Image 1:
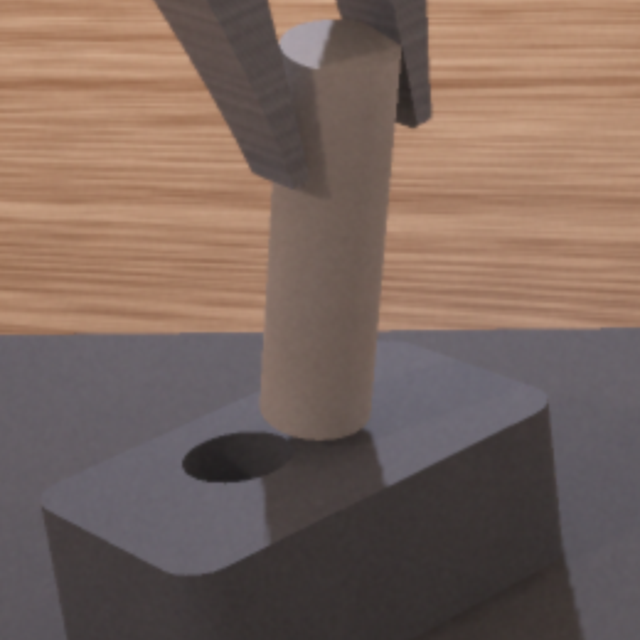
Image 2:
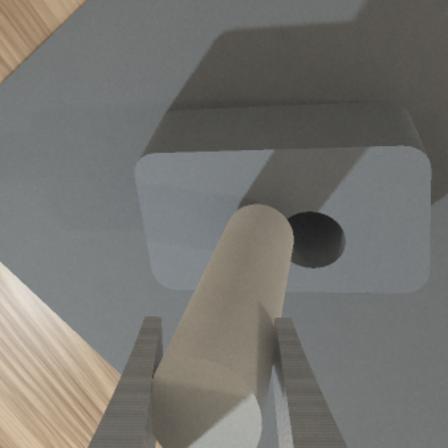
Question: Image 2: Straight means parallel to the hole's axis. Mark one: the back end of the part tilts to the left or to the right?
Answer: left

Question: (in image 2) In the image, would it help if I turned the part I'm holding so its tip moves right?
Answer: No

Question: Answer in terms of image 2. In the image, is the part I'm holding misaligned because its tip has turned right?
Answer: Yes

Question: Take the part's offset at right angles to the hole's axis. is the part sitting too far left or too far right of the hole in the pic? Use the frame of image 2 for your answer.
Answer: too far left

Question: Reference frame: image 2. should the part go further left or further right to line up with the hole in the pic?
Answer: further right

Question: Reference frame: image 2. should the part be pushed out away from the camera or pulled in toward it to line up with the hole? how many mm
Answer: pushed out away from the camera, 4.2 mm

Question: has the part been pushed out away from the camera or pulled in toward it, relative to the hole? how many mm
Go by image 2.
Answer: pulled in toward the camera, 4.2 mm

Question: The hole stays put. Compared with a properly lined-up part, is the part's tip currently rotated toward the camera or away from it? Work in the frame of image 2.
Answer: The tip is rotated 13.2° away from the camera.

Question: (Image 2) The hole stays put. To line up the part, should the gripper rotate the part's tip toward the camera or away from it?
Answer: Rotate the tip 13.2° toward the camera.
